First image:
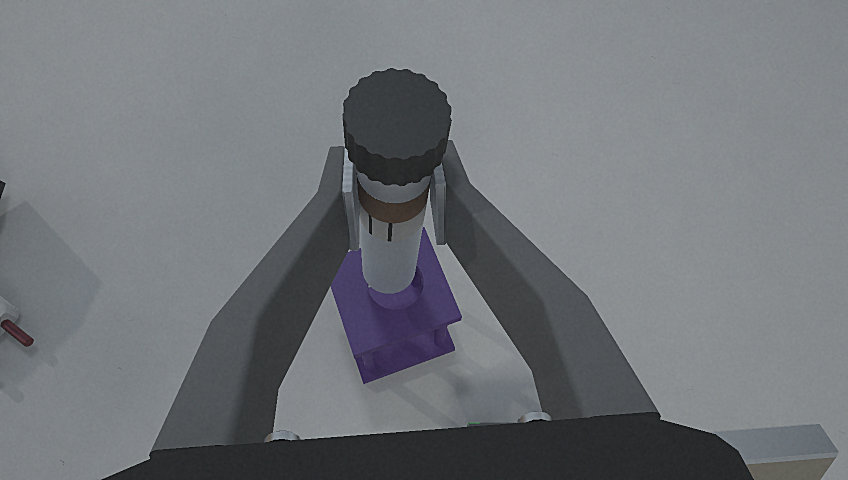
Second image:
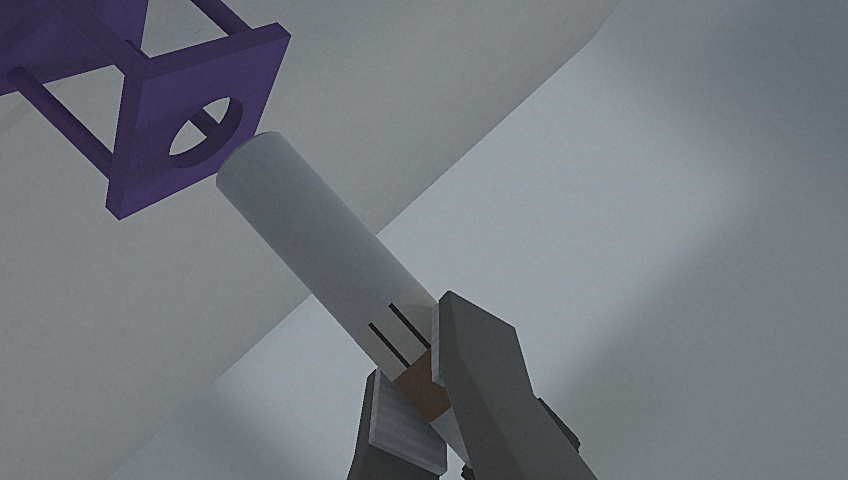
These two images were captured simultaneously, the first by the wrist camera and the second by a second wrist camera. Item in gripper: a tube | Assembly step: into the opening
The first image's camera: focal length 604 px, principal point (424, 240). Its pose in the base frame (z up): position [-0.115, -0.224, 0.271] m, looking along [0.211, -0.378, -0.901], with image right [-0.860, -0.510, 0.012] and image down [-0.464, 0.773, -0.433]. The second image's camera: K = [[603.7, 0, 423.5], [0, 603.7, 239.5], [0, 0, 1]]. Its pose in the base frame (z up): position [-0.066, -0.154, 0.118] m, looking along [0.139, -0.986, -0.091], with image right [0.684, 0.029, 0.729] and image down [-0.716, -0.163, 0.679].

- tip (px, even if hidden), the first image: (388, 269)
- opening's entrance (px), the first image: (395, 282)
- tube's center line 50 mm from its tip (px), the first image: (392, 210)
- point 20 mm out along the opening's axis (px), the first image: (393, 262)
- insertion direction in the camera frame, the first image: [-0.01, 0.43, 0.90]
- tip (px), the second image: (247, 158)
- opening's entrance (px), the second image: (207, 133)
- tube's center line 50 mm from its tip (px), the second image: (388, 312)
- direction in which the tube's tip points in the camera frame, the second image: [-0.68, -0.73, 0.10]
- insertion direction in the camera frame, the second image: [-0.73, -0.68, 0.09]
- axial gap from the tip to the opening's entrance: 12 mm
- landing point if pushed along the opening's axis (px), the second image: (213, 126)
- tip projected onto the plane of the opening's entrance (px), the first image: (390, 280)
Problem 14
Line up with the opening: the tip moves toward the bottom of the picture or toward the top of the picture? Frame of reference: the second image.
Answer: down
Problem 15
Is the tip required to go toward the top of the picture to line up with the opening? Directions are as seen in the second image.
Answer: no
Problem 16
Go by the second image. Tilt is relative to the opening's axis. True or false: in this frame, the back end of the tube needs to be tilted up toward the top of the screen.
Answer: True
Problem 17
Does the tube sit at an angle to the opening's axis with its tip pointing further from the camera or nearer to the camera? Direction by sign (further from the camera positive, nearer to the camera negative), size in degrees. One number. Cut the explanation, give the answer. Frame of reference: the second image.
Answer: 0
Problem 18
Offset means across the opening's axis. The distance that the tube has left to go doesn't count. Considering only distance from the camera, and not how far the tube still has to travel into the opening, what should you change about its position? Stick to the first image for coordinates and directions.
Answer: Move it closer to the camera
